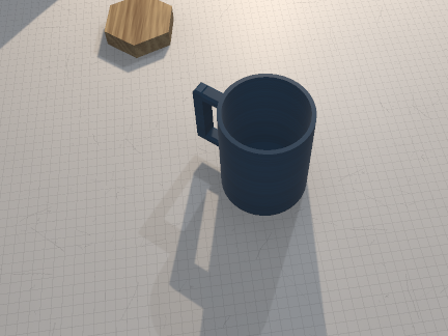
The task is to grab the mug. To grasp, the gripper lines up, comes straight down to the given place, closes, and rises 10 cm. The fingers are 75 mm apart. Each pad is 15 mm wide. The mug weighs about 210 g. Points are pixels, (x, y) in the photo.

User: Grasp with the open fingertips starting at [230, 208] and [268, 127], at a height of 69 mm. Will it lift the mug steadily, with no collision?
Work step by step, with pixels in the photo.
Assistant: Way in: clear.
The fingers overlap it by 26 mm from their tips.
Width at the pads: 4 mm
Once gripped, the pads press on it about 5° from head-on.
Weight: about 210 g
Center of mass: [258, 147], 37 mm horizontally from the middle of where it's gripped
The pads can hold that.
Answer: Yes.
